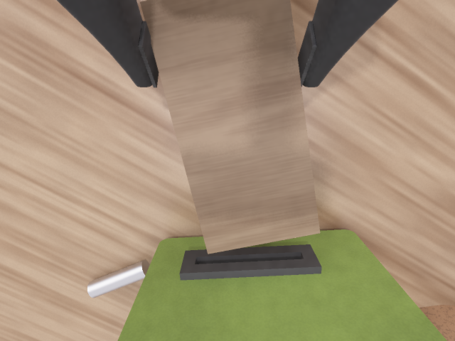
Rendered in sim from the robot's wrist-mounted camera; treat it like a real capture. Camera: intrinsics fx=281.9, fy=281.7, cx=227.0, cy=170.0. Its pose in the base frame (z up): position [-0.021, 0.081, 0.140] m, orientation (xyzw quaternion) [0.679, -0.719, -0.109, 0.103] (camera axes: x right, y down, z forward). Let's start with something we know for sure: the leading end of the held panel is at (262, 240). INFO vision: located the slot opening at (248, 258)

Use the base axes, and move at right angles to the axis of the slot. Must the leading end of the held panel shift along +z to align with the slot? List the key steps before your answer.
Move right ≈ -6.2 mm, along [0.00, -1.00, 0.08]
Move farther from the camera ≈ 2.5 mm, along [0.00, -0.08, -1.00]
z: -6.2 × 0.08 + 2.5 × -1.0 = -3.0 mm
So: no
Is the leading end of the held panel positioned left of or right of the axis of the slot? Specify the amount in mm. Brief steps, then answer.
Tip at (262, 240), slot at (248, 258)
Gap along the axis ≈ 10.2 mm
Pushed straight in, it lands at (263, 261)
Its miss has a component of 14.2 px right
Scale that way ≈ 2.28 px/mm
Offset = 14.2 / 2.28 = 6.2 mm
So: 6.2 mm right
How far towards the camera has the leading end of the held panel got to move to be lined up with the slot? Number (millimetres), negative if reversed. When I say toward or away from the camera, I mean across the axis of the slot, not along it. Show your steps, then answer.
Tip at (262, 240), slot at (248, 258)
Gap along the axis ≈ 10.2 mm
Pushed straight in, it lands at (263, 261)
Its miss has a component of 3.4 px closer to the camera
Scale that way ≈ 1.36 px/mm
Offset = 3.4 / 1.36 = 2.5 mm
So: -2.5
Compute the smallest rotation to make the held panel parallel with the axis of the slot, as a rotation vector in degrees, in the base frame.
[0, 0, -9]
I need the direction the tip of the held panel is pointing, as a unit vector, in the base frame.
[-0.99, -0.15, 0.00]
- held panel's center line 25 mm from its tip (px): (251, 186)
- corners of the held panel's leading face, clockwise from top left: (208, 247), (316, 227), (320, 233), (207, 254)
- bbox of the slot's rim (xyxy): [194, 251, 304, 264]
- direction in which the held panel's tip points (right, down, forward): [0.21, 0.93, 0.29]
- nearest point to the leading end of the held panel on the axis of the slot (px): (248, 237)
